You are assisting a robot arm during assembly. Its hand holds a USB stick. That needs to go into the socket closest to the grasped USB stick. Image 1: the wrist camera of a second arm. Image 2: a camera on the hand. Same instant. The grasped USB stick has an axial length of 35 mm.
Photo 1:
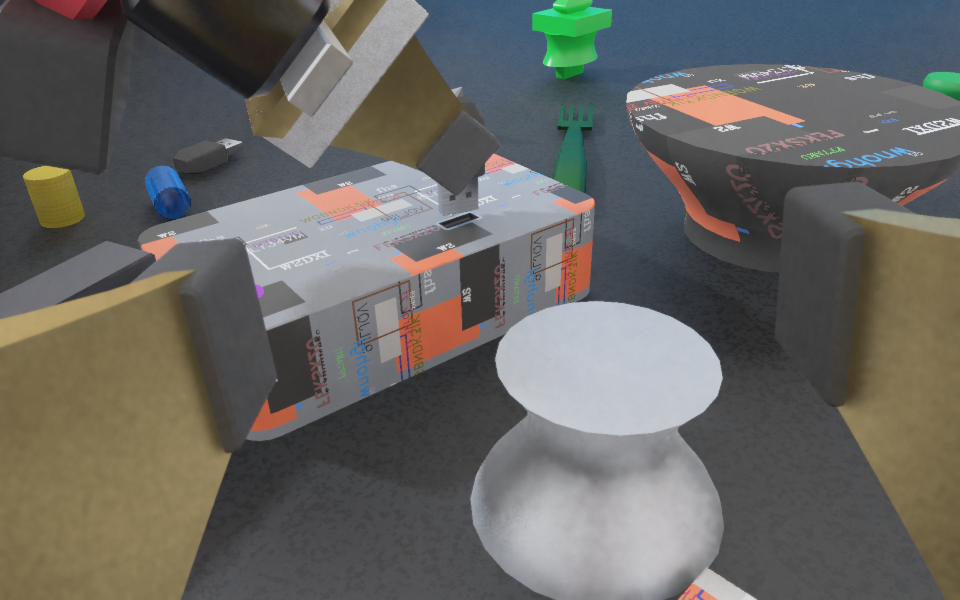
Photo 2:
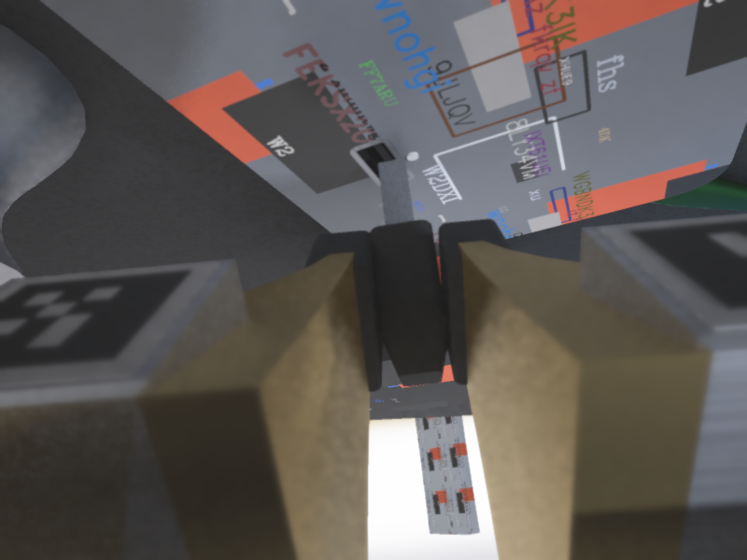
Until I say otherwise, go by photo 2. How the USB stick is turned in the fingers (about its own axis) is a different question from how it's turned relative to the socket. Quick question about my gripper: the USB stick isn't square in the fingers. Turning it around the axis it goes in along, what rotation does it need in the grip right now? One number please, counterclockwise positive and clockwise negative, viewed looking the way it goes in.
-3°
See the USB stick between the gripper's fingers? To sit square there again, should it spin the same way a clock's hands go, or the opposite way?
It should spin the same way as a clock's hands, by 3°.
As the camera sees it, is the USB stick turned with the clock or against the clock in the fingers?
against
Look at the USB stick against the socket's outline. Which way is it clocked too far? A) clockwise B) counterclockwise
A
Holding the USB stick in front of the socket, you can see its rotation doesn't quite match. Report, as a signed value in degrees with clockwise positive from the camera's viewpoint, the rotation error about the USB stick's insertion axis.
+16 degrees
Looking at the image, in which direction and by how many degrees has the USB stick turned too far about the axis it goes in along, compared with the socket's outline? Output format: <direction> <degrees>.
clockwise 16
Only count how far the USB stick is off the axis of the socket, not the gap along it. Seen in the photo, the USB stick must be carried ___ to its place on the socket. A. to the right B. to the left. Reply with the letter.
B
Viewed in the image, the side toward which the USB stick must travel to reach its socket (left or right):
Left
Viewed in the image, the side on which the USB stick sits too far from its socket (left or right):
Right
